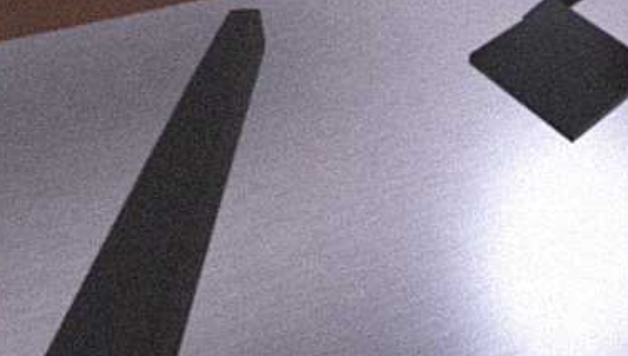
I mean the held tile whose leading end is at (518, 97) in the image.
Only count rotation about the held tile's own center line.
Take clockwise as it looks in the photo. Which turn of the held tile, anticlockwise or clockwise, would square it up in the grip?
Anticlockwise
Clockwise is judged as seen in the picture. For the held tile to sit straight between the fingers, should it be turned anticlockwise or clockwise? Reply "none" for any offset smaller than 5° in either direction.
Anticlockwise
